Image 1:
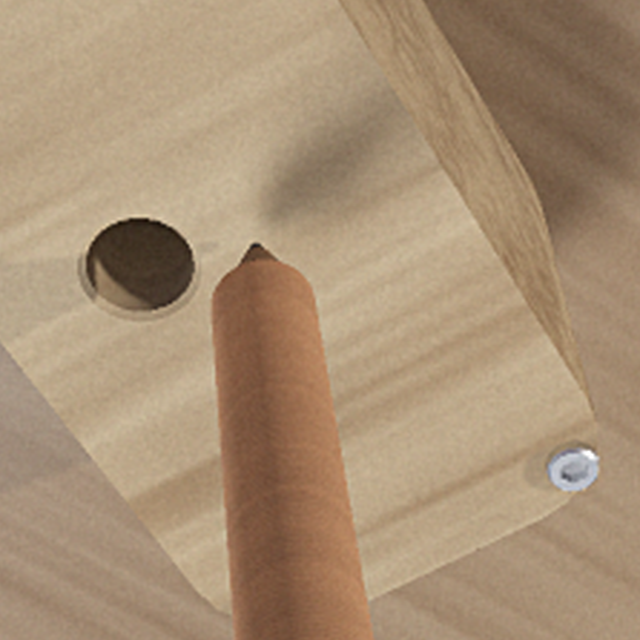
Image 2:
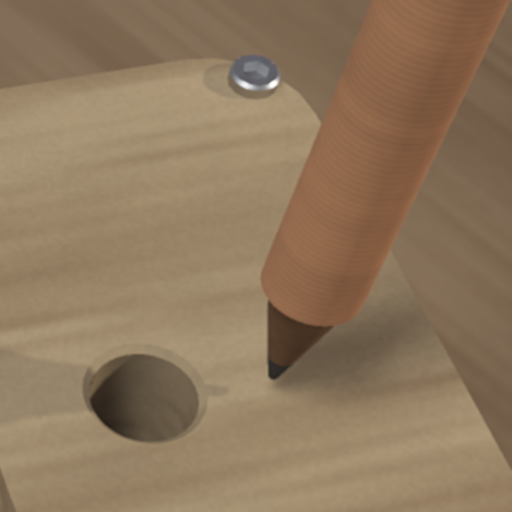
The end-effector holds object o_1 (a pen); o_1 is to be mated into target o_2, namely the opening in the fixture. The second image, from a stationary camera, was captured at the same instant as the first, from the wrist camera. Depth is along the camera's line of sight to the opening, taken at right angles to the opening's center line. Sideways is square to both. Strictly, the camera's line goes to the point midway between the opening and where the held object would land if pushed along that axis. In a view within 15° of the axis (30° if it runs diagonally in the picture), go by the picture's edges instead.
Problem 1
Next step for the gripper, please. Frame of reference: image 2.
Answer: Swing the pen's rear end 3° to the left and 4° toward the viewer, pivoting on its leading end. Shift the pen 12.3 mm to the left and 5.1 mm toward the viewer. Then guide it straight in.
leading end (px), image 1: [255, 246]
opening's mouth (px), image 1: [139, 269]
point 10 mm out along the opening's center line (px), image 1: [135, 318]
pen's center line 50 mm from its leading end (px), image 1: [287, 505]
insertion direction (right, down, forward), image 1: [-0.06, -0.47, 0.88]
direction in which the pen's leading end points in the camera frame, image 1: [-0.11, -0.40, 0.91]
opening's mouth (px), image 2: [145, 392]
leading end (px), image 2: [272, 376]
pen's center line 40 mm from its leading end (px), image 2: [401, 86]
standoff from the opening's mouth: 2.6 mm
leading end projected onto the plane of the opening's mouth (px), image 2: [267, 390]
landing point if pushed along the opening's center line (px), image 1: [255, 234]
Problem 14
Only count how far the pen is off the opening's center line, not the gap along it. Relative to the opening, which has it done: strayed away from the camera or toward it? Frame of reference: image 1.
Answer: toward
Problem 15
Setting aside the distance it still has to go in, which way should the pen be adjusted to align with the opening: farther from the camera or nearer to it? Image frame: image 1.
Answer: Farther
